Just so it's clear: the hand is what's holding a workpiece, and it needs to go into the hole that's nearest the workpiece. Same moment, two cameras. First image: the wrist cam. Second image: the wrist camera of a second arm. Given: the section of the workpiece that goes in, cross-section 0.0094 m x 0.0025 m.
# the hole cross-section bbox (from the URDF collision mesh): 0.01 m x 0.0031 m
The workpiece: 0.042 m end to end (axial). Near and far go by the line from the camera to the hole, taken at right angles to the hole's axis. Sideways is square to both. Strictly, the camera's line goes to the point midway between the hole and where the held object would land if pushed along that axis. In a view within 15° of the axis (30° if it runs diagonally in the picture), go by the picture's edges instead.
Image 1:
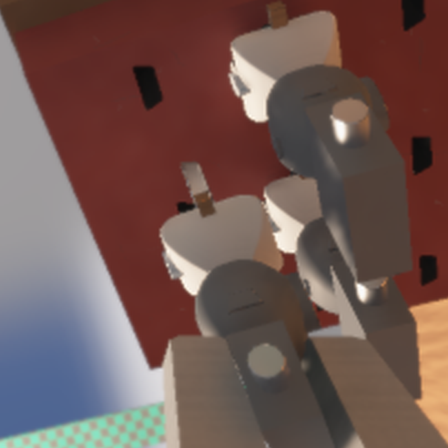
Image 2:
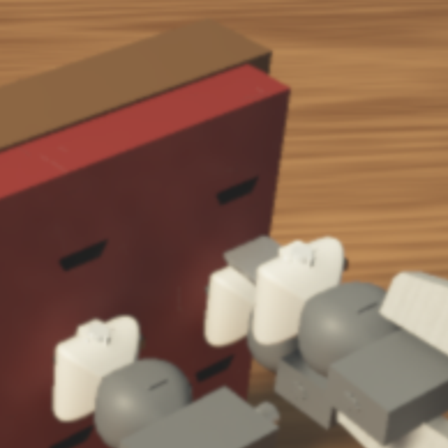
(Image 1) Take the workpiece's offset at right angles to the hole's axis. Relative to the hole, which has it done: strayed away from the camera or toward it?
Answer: away

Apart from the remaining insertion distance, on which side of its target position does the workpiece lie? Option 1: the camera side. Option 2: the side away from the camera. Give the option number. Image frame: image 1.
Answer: 2

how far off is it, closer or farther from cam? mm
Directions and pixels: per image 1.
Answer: farther, 9.5 mm

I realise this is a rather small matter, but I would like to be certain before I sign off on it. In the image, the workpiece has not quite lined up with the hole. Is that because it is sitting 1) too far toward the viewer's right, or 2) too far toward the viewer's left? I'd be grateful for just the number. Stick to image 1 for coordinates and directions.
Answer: 1

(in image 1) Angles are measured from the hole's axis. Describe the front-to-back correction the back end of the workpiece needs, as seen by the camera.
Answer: Leaning toward the camera

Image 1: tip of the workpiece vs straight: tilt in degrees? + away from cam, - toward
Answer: -4°
